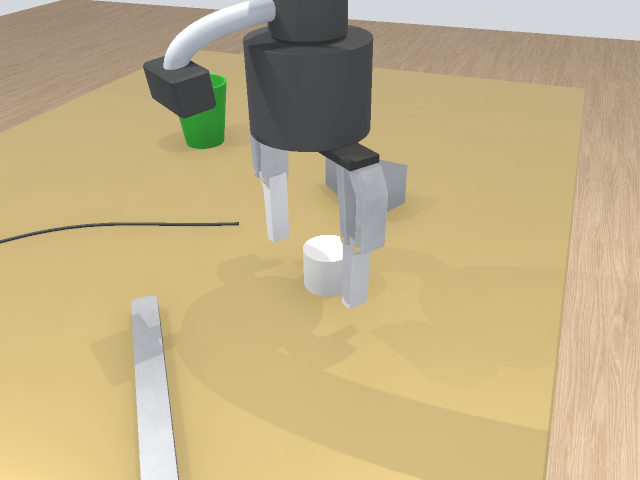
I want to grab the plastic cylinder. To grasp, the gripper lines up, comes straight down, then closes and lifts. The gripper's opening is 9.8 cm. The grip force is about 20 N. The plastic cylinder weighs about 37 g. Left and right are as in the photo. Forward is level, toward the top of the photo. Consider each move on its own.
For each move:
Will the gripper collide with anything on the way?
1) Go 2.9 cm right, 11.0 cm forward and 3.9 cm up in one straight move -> No
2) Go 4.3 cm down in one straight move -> Yes
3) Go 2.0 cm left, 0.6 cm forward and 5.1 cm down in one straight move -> Yes
